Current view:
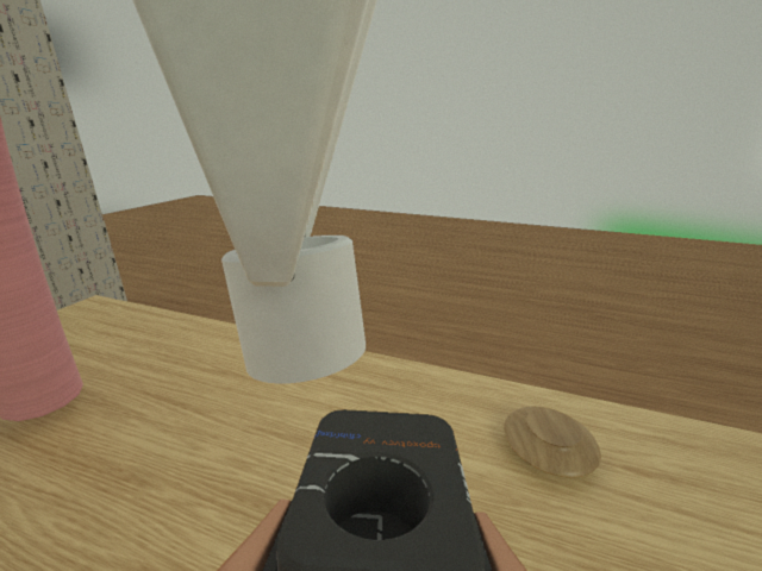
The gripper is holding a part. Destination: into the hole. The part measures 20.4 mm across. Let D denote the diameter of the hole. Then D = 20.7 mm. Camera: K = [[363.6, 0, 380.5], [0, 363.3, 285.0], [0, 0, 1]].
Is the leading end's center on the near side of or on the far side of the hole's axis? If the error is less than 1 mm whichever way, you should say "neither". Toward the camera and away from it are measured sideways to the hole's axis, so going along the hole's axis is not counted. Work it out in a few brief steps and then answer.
Leading end at [307, 353], hole at [377, 489]
Gap along the axis ≈ 29.0 mm
Pushed straight in, it lands at [308, 493]
Its miss has a component of 2.1 px to the near side
Scale that way ≈ 4.0 px/mm
Offset = 2.1 / 4.0 = 0.5 mm
Answer: neither
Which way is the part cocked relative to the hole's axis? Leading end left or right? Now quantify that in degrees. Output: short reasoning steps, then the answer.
Leading end at [307, 353]
10 mm back along its center line: [297, 298]
If it were straight, that would be at [307, 297]
The difference has a component of 9.1 px left
At about 6.07 px/mm, that's 9.1 / 6.07 = 1.5 mm
Its tail end leans asin(1.5 / 10) = 9° that way, so its leading end points right
Answer: 9° right
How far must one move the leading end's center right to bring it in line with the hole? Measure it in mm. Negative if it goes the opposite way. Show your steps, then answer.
Leading end at [307, 353], hole at [377, 489]
Gap along the axis ≈ 29.0 mm
Pushed straight in, it lands at [308, 493]
Its miss has a component of 68.6 px left
Scale that way ≈ 5.18 px/mm
Offset = 68.6 / 5.18 = 13.2 mm
Answer: 13.2
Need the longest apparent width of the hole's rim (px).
106
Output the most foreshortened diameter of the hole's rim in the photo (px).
82
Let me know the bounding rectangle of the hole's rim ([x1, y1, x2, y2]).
[324, 453, 429, 536]
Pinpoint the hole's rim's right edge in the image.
[428, 487]
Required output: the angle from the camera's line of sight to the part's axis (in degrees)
67
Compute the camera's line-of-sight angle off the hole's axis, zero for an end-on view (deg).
48
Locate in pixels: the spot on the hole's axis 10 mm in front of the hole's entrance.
[379, 444]
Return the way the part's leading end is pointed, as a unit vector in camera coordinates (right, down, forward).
[0.11, 0.96, 0.25]
